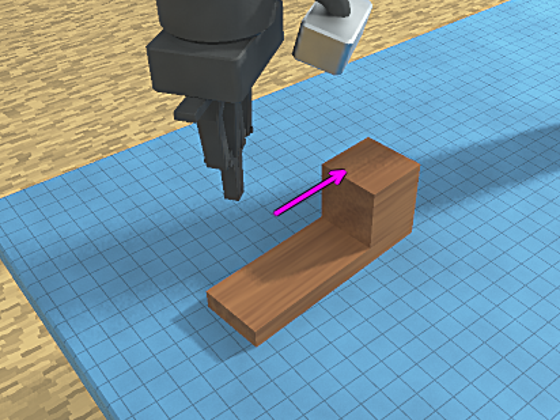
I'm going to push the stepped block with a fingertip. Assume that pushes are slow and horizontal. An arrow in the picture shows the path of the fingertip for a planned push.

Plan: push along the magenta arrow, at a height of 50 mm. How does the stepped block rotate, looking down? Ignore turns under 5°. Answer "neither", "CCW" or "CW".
CW
